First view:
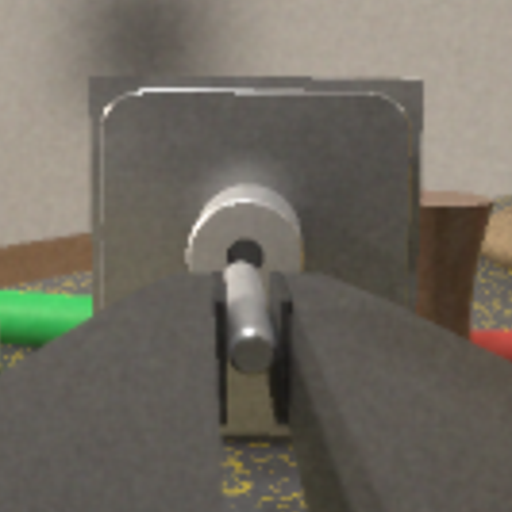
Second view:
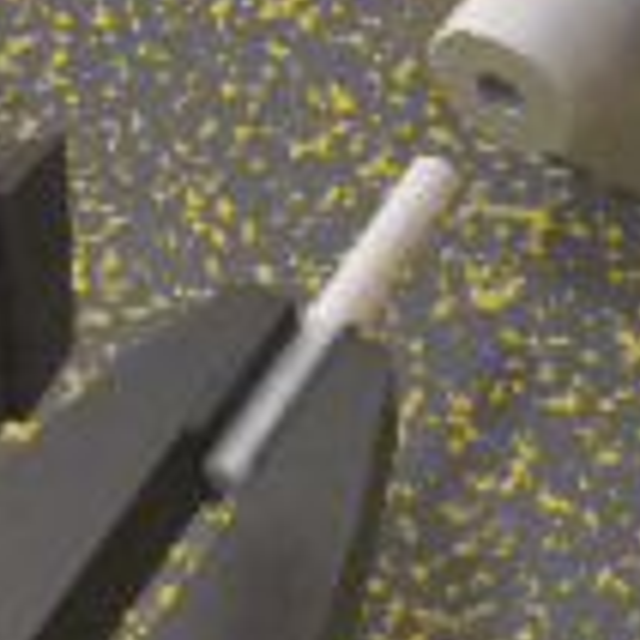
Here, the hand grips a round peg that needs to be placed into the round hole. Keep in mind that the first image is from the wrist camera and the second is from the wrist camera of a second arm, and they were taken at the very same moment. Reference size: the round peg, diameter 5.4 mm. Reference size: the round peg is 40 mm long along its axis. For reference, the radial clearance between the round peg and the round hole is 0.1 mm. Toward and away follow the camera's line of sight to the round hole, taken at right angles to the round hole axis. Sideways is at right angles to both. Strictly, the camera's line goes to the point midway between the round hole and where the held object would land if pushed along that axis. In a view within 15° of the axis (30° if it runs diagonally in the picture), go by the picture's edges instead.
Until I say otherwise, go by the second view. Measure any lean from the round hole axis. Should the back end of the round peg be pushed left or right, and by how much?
Left, 3°

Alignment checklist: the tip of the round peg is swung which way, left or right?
left

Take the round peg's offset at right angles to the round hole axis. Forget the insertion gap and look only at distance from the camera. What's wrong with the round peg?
Too far from the camera.
